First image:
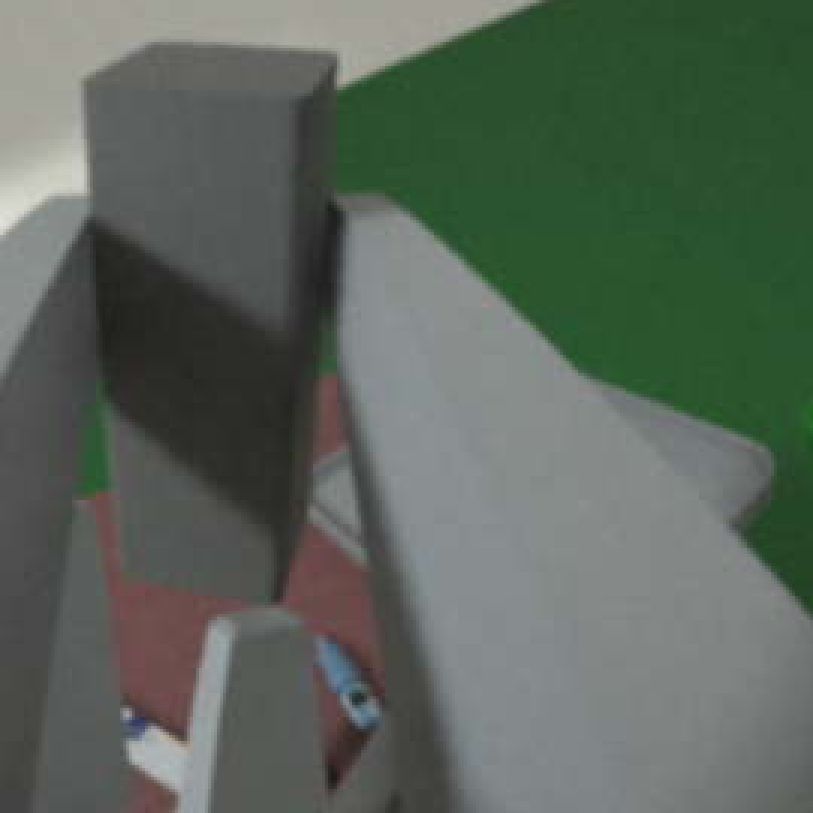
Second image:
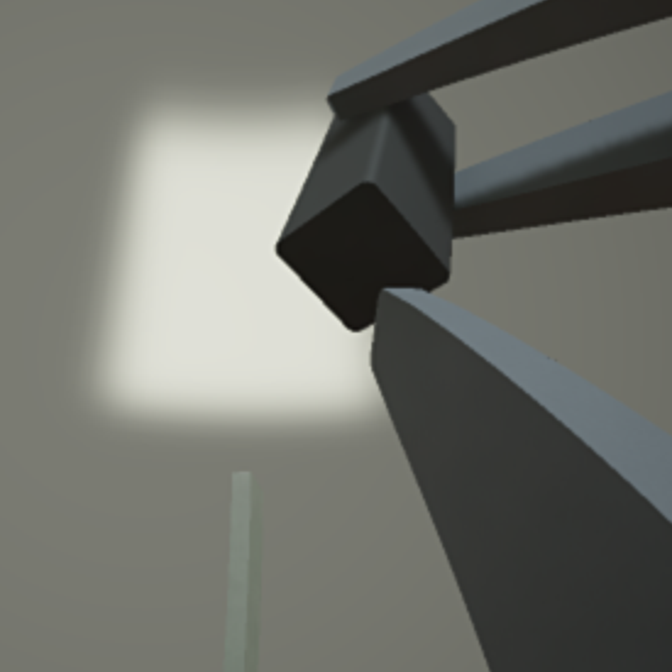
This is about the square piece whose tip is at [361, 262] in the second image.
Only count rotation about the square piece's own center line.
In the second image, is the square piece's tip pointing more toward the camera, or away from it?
toward
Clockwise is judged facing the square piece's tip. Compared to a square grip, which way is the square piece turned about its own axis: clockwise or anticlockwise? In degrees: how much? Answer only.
anticlockwise, 16°
